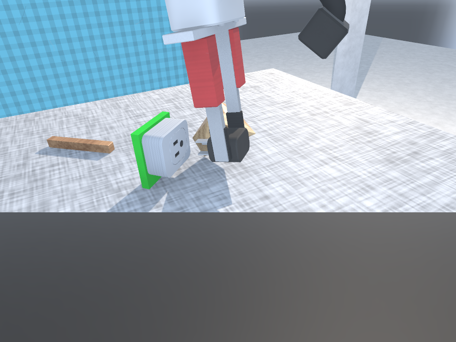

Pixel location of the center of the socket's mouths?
[178, 146]
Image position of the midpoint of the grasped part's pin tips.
[199, 144]
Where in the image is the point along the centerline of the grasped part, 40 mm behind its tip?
[238, 144]
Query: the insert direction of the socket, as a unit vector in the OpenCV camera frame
[-0.94, -0.16, 0.31]
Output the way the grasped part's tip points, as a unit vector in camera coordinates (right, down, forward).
[-0.93, -0.02, 0.37]
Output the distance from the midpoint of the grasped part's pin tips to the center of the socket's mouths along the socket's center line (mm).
22 mm
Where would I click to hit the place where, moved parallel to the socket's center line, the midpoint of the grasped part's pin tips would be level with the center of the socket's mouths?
[179, 142]
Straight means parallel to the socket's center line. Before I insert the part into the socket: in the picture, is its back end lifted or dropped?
Lifted
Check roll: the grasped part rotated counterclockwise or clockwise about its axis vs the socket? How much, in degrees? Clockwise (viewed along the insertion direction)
Hard to tell from this view: probably between 18° clockwise and 9° counterclockwise. I'd look again from closer, or from another side.
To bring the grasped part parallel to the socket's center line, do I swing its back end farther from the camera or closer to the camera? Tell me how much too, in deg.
Farther, 3°
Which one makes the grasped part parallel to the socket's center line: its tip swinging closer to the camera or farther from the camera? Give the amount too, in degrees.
Closer, 3°
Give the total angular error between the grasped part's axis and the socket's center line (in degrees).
8°
